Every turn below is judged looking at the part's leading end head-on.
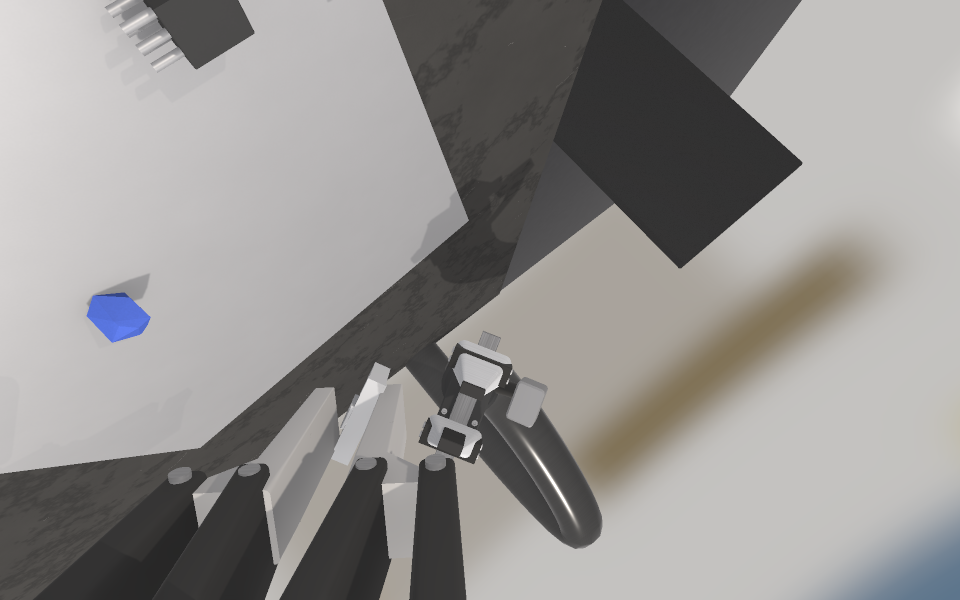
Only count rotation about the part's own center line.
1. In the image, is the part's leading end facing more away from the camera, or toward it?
Away
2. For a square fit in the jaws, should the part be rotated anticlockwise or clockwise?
Clockwise
